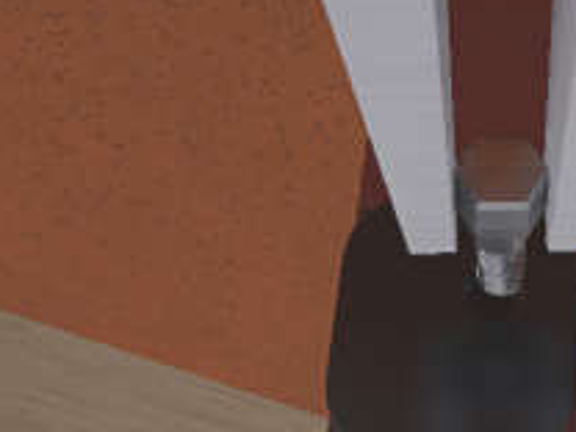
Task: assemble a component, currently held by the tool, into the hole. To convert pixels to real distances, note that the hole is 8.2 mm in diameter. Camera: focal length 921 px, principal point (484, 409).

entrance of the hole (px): (491, 297)
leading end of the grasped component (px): (500, 276)
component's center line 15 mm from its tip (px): (500, 222)
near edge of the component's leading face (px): (500, 296)
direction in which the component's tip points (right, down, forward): [0.01, 0.41, 0.91]
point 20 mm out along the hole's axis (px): (491, 226)
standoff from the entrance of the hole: 6.5 mm
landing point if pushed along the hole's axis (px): (499, 297)
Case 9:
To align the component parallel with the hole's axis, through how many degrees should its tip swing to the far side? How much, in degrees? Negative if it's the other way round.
-1
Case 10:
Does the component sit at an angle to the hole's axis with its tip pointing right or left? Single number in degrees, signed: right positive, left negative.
0
